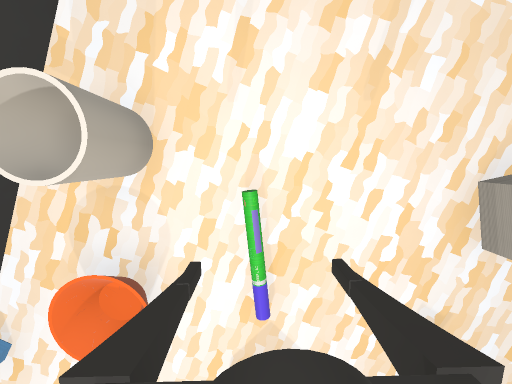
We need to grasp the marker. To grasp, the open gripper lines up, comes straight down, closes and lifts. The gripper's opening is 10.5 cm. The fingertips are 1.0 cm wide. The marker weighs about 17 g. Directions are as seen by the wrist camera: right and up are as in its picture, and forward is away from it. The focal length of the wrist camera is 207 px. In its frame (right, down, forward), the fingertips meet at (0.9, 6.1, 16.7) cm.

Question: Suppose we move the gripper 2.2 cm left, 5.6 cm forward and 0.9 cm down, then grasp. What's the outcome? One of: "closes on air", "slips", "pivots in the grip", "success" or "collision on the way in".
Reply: success
